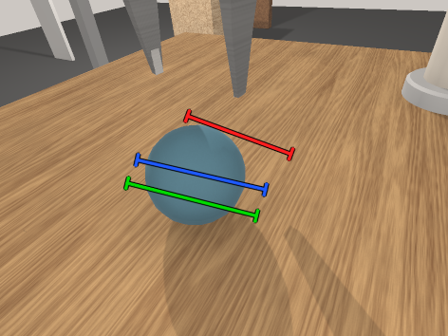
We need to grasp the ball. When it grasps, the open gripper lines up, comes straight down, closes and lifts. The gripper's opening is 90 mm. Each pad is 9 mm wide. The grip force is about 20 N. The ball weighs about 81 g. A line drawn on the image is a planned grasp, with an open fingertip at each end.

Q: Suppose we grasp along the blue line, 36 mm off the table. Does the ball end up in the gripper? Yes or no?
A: Yes
